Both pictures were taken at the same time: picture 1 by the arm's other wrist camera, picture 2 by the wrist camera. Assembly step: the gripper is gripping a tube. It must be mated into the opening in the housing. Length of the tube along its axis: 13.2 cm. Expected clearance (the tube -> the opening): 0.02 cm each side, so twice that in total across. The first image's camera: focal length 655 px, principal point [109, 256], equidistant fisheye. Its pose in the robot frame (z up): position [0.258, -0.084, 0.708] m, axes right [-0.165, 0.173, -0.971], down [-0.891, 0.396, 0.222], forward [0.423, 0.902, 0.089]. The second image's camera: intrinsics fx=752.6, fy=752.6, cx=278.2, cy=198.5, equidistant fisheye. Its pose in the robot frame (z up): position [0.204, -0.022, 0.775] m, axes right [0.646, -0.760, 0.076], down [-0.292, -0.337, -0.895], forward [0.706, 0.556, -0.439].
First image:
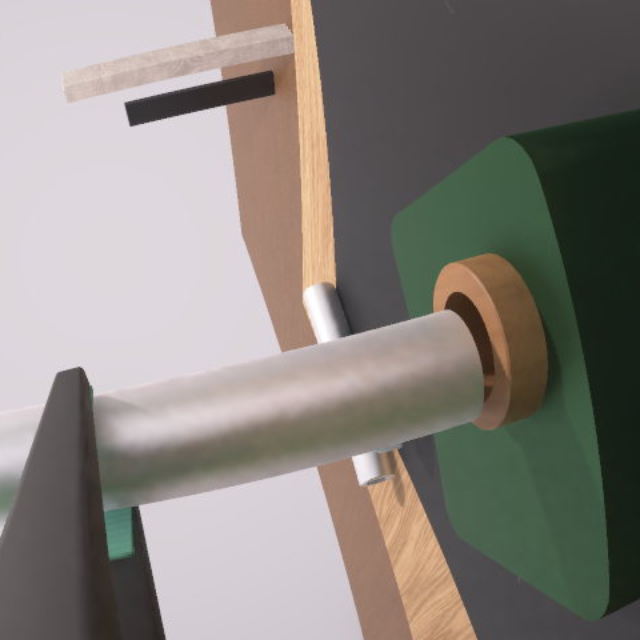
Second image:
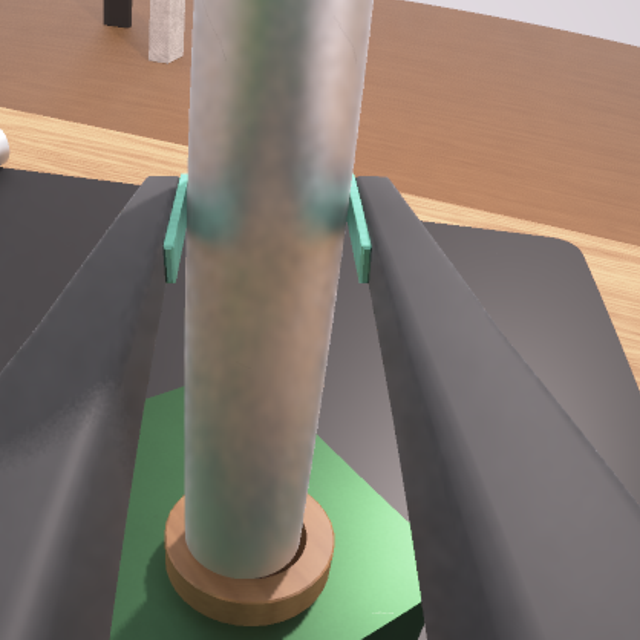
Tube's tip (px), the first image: [458, 365]
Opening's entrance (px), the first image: [467, 347]
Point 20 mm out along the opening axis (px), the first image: [375, 374]
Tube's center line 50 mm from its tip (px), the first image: [208, 430]
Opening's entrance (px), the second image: [250, 533]
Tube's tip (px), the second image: [242, 533]
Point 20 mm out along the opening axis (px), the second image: [255, 466]
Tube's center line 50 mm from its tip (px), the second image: [258, 326]
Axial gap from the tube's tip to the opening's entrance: 3.3 mm
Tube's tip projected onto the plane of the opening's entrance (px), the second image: [241, 543]
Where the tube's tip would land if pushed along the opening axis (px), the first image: [472, 361]
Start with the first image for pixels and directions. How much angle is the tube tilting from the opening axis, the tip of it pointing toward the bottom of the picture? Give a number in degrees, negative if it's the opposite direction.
0.0
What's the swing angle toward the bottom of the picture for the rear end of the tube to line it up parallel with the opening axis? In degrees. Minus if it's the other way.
0.0
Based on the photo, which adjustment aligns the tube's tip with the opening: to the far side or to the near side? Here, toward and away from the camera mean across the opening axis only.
Far side
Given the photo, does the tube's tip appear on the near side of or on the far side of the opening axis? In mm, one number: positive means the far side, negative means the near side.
-1.0
